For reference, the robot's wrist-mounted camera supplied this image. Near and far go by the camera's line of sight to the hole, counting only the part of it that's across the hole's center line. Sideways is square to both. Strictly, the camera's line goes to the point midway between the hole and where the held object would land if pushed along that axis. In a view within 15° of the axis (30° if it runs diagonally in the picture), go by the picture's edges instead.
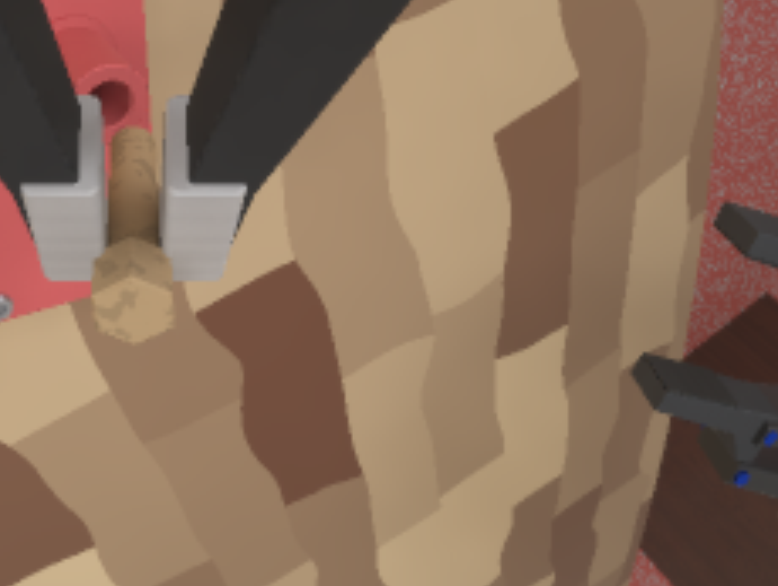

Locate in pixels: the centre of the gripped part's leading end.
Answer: (133, 146)

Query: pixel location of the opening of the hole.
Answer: (108, 105)

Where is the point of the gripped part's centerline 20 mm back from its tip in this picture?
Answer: (133, 214)

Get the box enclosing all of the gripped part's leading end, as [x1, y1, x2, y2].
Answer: [110, 126, 156, 165]

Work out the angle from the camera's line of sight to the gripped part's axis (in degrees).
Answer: 32

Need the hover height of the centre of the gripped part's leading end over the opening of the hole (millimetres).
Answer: 9

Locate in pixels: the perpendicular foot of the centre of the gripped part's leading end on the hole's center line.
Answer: (127, 128)

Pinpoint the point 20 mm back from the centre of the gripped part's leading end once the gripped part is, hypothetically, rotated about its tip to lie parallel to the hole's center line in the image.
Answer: (179, 202)

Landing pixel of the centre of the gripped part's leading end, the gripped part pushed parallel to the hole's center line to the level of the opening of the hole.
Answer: (114, 123)

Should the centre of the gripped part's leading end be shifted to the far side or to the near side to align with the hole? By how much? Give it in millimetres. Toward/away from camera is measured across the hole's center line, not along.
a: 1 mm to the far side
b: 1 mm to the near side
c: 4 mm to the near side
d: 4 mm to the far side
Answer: c

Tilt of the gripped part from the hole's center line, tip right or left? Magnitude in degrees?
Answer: 20 degrees right
